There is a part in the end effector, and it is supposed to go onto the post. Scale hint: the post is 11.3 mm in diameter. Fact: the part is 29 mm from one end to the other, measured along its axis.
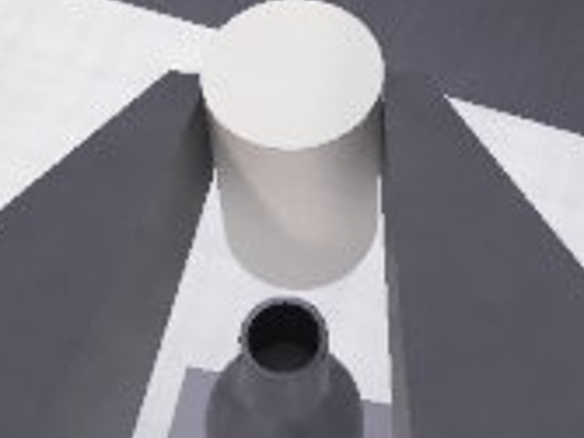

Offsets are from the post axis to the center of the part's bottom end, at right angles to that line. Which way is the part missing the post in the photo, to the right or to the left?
It's missing it to the right.
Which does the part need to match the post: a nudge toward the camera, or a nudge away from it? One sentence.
It needs a nudge toward the camera.
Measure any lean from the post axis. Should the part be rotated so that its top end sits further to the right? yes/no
yes
